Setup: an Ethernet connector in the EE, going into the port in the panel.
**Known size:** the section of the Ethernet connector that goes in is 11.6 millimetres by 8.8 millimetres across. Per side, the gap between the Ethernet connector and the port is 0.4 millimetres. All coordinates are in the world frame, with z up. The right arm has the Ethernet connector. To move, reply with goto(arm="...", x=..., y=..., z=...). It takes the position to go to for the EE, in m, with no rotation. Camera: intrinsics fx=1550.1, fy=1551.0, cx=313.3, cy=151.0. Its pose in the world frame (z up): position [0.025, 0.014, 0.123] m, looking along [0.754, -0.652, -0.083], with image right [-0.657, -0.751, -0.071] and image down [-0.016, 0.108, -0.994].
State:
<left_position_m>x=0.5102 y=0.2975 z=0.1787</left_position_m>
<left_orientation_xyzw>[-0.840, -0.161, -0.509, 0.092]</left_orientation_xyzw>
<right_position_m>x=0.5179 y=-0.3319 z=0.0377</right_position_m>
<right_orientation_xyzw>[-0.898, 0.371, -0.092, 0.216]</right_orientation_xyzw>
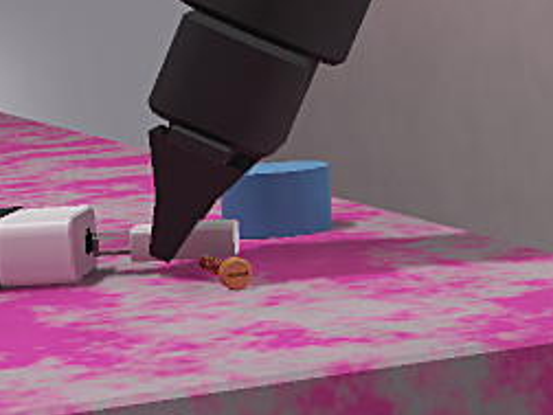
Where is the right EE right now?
x=0.5179 y=-0.3319 z=0.0377
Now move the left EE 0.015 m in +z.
goto(arm="left", x=0.5102, y=0.2975, z=0.1937)
